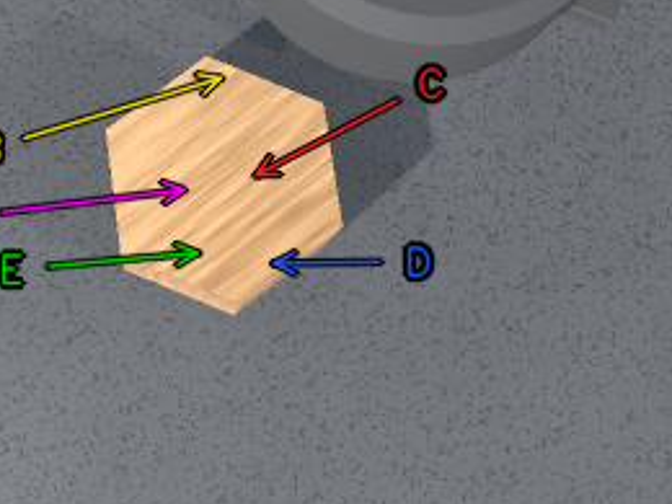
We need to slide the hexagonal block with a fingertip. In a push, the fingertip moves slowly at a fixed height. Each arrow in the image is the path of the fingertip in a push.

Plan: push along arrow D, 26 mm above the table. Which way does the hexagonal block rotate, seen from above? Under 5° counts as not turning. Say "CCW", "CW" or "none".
CW
